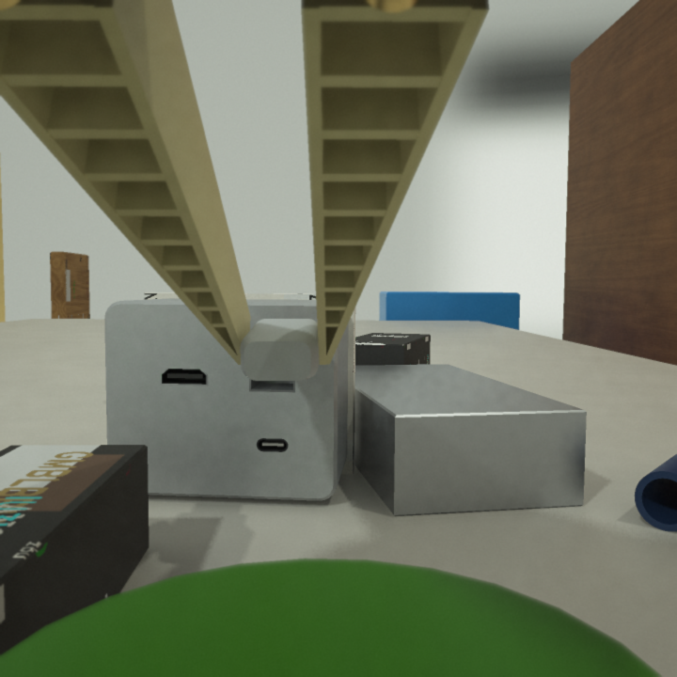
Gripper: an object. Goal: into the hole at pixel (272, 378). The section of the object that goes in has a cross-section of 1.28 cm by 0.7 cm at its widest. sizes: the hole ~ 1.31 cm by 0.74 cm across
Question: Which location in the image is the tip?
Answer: (290, 330)
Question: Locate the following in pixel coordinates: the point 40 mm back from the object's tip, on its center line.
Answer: (280, 353)
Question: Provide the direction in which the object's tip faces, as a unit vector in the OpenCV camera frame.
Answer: [-0.01, -0.15, 0.99]
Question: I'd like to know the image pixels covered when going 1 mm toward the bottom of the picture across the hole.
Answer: 3.2
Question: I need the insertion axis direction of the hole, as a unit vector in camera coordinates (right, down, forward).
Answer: [0.10, -0.07, 0.99]
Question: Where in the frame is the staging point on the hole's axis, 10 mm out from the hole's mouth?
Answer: (265, 382)
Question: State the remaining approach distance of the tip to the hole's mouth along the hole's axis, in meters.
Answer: Can't tell exactly when looking along the axis: about 0.0000 to 0.0190 m. A look from the side would settle it.
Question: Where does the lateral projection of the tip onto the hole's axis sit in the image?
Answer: (266, 382)
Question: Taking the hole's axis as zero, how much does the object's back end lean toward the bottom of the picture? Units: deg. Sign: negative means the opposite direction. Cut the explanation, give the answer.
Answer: 4
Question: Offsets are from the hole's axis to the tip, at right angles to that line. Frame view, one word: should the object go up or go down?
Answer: down
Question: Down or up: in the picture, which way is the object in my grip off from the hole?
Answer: up
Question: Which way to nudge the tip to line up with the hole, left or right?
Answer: Left
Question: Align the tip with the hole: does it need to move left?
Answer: Yes
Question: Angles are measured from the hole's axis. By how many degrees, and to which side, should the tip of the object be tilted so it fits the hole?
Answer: 6° to the right
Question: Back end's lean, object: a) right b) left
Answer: a
